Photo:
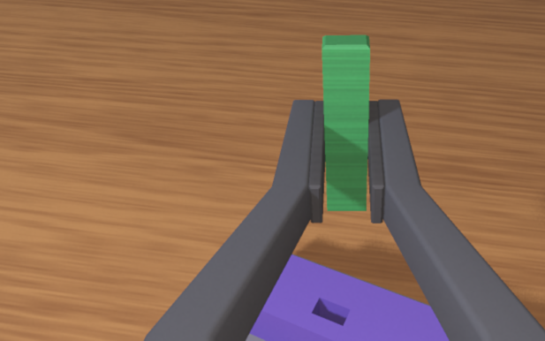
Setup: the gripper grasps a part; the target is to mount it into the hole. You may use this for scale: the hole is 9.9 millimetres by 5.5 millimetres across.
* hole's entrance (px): (330, 311)
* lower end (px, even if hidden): (346, 204)
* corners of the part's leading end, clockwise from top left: (330, 199), (363, 199), (363, 210), (330, 210)
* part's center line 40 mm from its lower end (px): (346, 71)
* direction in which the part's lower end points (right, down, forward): [0.02, 0.83, 0.55]
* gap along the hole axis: 41.5 mm
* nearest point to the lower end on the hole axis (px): (331, 212)
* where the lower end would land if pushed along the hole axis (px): (344, 303)
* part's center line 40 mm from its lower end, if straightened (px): (350, 72)
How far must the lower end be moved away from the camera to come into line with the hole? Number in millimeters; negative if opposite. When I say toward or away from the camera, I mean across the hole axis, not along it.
-2.5
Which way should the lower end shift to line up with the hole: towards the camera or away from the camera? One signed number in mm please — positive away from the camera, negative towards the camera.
-2.5
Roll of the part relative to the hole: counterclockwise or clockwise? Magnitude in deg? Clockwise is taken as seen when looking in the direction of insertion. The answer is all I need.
counterclockwise, 23 deg
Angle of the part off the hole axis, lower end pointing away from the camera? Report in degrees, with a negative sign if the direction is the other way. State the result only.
0
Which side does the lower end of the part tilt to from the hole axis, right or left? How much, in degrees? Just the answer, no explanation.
right, 1 deg
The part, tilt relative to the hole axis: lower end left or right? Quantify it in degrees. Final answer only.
right, 1 deg
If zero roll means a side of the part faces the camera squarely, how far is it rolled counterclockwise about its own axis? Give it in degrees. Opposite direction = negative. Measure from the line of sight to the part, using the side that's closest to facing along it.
0
